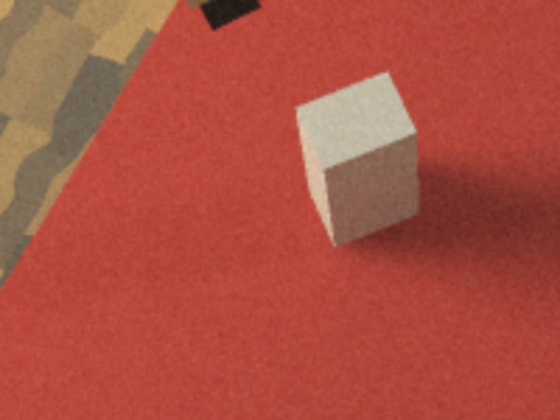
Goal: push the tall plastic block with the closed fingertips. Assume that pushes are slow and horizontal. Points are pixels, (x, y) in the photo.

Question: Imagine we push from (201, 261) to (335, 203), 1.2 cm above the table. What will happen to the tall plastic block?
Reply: It slides along with almost no turn.
